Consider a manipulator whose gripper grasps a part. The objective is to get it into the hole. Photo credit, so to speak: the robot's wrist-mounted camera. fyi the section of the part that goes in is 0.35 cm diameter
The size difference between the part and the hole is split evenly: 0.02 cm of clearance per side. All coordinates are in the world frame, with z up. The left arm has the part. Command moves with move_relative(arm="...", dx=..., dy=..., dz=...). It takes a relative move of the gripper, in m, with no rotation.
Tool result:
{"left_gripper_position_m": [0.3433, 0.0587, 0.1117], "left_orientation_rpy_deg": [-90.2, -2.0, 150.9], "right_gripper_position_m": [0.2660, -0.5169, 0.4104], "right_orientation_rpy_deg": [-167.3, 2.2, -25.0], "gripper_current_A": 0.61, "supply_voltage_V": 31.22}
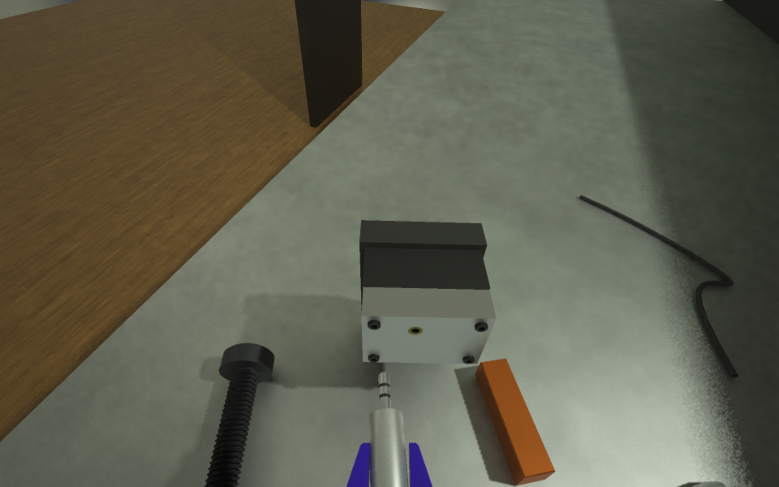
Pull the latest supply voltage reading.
31.22 V
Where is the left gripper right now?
[0.3433, 0.0587, 0.1117]
